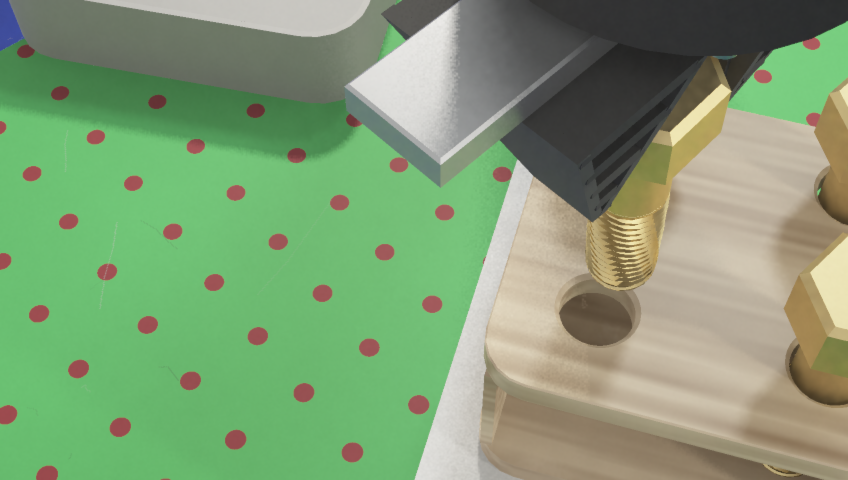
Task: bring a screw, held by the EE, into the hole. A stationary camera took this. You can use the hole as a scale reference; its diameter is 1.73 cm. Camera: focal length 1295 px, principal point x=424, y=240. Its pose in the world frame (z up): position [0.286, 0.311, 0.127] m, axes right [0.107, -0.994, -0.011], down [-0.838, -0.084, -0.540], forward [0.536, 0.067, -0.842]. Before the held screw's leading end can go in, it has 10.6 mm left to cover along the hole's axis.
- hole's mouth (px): x=597, y=309
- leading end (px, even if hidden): x=620, y=259
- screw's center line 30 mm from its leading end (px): x=628, y=198
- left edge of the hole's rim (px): x=560, y=301
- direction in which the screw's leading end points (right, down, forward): [0.08, 0.42, 0.90]
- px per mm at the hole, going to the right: 4.5
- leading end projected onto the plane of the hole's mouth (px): x=615, y=283
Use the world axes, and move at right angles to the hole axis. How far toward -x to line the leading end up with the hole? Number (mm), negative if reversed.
7
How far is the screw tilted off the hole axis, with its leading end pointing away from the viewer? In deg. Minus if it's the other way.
9
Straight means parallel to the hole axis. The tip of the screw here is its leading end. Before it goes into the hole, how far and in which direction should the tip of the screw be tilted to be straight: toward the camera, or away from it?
9° toward the camera
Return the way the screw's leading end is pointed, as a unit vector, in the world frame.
[0.14, -0.06, -0.99]
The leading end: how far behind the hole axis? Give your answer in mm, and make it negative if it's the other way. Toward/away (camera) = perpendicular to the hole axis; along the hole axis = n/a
8
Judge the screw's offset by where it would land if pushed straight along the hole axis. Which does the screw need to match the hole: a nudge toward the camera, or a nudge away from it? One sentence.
It needs a nudge toward the camera.
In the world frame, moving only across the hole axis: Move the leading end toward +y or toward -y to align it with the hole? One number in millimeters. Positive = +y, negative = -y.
4
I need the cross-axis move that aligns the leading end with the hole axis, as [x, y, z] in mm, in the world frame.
[-7.1, 3.7, 0.0]
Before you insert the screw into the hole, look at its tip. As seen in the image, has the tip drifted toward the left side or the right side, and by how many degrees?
The right side, 2 degrees
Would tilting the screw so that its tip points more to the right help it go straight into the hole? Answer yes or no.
no
